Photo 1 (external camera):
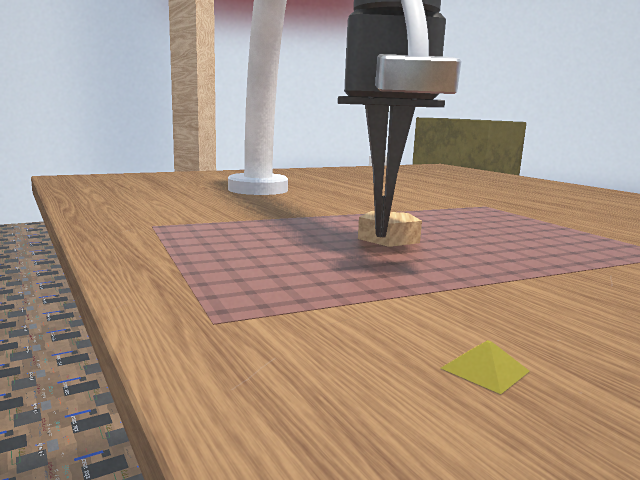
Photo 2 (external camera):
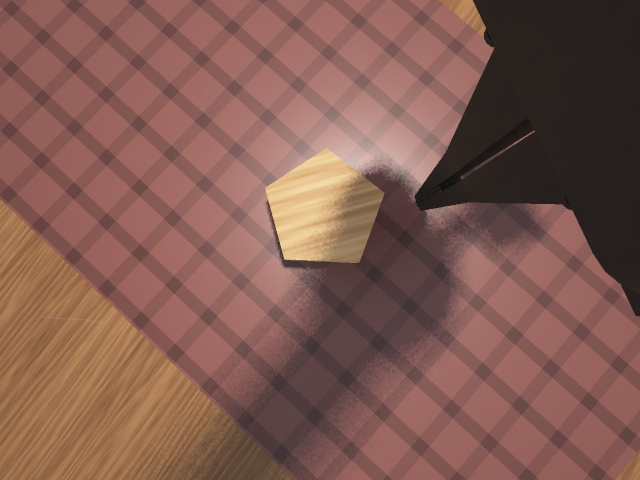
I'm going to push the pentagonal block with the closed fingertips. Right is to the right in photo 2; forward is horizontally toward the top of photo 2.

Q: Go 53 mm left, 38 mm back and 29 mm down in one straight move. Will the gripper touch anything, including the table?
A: Yes.
